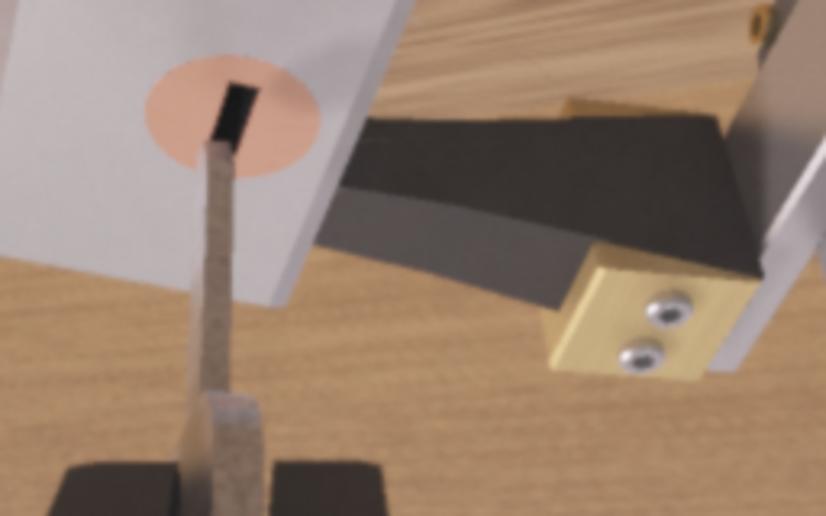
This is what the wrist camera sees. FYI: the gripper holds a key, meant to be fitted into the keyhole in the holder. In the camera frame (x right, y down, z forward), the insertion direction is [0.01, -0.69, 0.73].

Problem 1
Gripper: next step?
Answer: Swing the key's back end 3.9° left and 14.5° closer to the camera, pivoting on its tip. Turn it 2.8° clockwise, as seen from its back end. Move the key 1.2 mm right and 1.5 mm farther from the camera. Then push it straight in.
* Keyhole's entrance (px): (232, 118)
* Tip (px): (213, 148)
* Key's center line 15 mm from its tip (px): (208, 341)
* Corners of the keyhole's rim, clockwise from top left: (228, 80), (261, 87), (236, 156), (205, 149)
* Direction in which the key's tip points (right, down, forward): [-0.03, -0.85, 0.52]
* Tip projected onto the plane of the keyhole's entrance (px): (218, 103)
